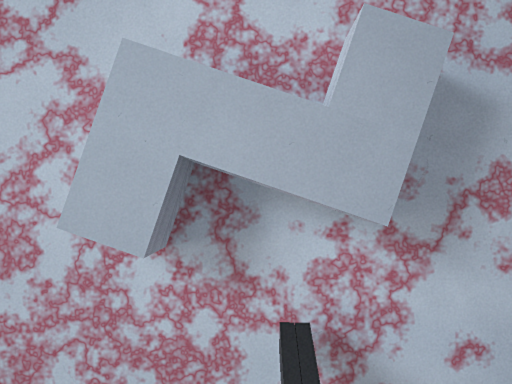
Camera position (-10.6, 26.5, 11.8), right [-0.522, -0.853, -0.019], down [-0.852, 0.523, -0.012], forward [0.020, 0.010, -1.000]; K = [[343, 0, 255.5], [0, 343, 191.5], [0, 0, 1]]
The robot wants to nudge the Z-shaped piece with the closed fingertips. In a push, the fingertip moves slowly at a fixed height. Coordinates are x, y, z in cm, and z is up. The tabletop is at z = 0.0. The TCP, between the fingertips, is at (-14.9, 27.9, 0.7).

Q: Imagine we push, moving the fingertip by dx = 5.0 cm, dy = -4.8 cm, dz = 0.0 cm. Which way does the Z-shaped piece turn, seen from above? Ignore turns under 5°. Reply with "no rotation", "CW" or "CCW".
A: CCW
